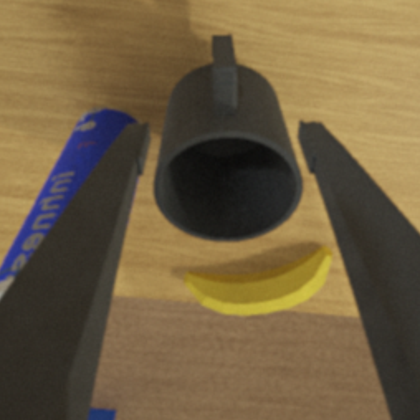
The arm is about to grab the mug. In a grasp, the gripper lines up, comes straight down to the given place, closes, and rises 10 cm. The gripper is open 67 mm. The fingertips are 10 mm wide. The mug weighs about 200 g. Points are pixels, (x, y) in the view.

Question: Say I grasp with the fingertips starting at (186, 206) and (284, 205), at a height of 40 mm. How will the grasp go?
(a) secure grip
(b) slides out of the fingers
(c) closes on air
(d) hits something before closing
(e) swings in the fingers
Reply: c
